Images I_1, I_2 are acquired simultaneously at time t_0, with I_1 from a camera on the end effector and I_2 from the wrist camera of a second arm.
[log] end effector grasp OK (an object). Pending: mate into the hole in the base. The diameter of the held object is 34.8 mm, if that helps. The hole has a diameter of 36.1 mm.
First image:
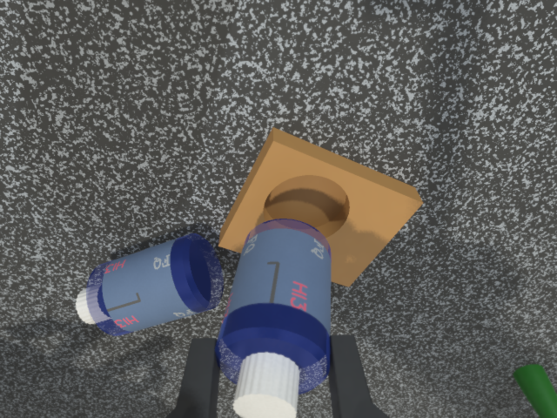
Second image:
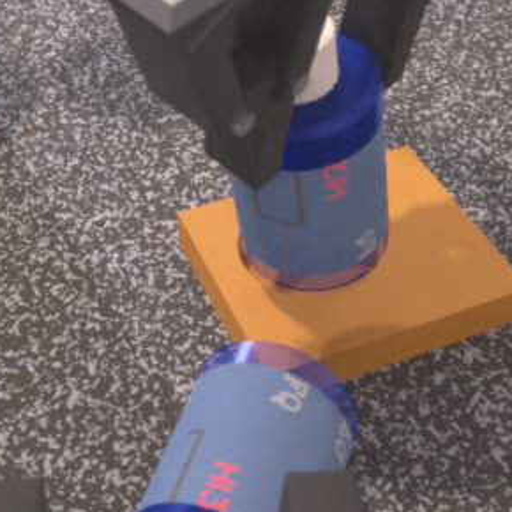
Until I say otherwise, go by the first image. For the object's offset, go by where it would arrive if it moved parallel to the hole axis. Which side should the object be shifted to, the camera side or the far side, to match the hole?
The camera side, 7.4 mm.

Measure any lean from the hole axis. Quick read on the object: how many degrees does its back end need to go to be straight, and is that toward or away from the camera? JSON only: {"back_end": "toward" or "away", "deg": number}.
{"back_end": "away", "deg": 2}

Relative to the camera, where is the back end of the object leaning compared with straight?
Toward the camera

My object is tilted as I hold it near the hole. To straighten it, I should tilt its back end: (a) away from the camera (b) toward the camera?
a

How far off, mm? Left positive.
9.2 mm

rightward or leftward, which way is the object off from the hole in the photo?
leftward

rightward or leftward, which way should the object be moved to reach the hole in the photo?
rightward

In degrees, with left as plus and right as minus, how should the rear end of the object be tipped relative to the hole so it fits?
-8°

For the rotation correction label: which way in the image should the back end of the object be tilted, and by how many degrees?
Right, 8°
